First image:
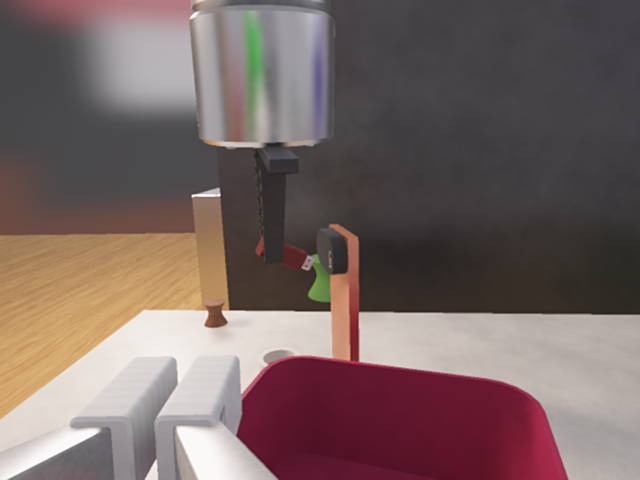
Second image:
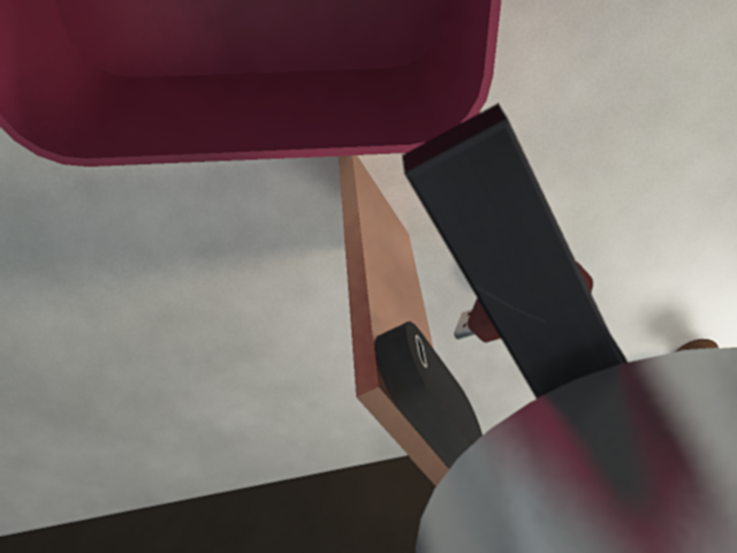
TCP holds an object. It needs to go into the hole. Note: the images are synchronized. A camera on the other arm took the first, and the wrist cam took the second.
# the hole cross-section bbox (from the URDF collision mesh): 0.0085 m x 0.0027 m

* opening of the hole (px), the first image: (330, 259)
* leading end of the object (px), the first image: (311, 263)
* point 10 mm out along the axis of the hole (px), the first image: (313, 261)
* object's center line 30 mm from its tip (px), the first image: (268, 247)
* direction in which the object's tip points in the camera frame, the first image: [0.78, 0.32, 0.53]
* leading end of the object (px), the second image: (460, 326)
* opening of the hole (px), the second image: (421, 351)
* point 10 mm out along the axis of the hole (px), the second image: (457, 334)
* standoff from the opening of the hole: 11.4 mm
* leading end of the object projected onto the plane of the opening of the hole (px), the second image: (418, 345)
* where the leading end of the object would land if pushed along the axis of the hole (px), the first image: (330, 262)
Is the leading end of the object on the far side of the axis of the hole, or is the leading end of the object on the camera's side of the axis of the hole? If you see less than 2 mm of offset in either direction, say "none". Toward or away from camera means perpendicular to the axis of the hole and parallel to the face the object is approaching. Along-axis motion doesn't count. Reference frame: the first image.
none
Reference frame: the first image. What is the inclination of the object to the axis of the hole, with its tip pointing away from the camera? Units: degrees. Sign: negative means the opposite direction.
27
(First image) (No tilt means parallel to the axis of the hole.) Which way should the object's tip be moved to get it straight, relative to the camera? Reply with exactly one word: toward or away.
toward
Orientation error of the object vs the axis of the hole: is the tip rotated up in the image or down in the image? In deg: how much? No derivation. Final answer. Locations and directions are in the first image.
down, 21°
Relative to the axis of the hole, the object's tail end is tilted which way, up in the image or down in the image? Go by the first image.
up
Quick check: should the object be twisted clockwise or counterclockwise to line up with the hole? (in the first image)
counterclockwise
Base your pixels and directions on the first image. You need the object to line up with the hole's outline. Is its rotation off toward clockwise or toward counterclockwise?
It's off toward clockwise.
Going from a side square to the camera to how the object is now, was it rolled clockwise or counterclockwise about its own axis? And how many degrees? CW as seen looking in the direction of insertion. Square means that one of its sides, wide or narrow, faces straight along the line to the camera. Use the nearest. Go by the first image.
Unclear from this view: probably between 39° clockwise and 6° clockwise. I'd look again from closer, or from another side.
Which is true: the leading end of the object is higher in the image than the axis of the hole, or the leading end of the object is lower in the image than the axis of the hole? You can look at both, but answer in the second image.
higher
